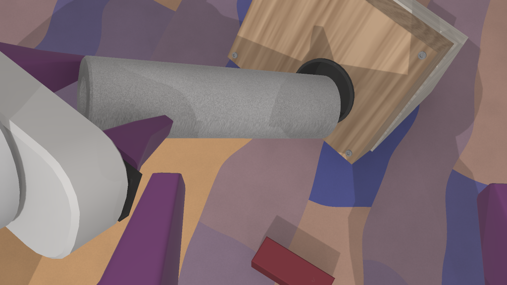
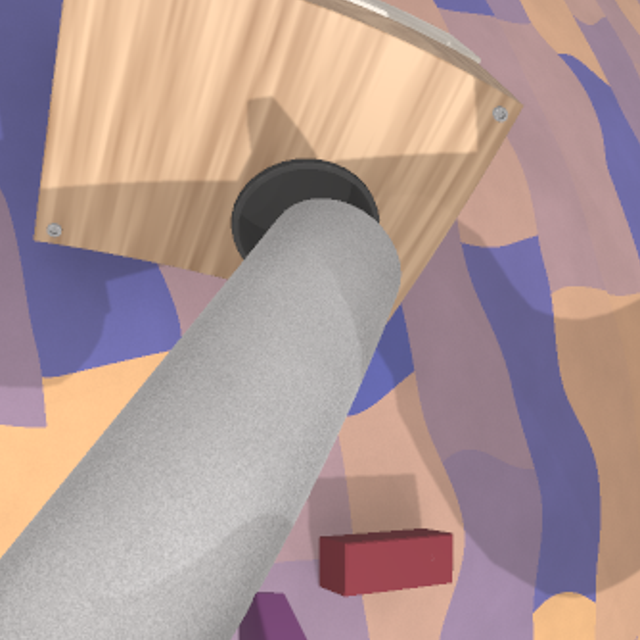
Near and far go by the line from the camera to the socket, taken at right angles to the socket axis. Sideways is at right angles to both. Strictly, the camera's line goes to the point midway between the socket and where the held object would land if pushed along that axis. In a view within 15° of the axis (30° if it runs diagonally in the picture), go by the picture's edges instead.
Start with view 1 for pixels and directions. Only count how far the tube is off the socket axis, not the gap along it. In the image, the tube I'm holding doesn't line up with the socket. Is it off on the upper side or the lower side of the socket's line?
lower

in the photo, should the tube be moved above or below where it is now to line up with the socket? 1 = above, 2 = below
1

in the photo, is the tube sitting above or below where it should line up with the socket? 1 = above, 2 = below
2

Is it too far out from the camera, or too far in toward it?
Too far in toward the camera, 1 mm.

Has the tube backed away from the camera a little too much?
No

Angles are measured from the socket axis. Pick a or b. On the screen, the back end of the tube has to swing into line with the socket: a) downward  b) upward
a

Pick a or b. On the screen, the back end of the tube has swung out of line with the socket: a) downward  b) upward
b

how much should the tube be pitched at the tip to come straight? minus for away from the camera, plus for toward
-16.7°

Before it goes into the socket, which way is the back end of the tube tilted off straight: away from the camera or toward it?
The back end is tilted 16.7° away from the camera.

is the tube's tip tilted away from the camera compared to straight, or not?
no
